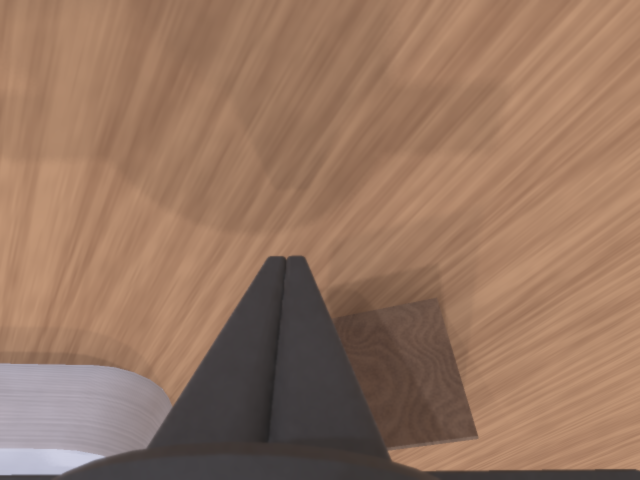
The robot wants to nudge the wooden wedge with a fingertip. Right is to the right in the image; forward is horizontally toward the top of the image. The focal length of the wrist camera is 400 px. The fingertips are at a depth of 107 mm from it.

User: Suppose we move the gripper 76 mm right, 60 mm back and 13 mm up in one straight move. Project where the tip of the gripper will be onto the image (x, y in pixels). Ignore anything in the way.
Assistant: (518, 420)

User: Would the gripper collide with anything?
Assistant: Yes

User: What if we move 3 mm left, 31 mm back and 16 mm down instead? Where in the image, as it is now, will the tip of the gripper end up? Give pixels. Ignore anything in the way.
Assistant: (285, 295)

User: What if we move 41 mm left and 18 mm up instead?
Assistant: (105, 318)

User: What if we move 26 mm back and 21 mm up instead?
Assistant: (287, 386)
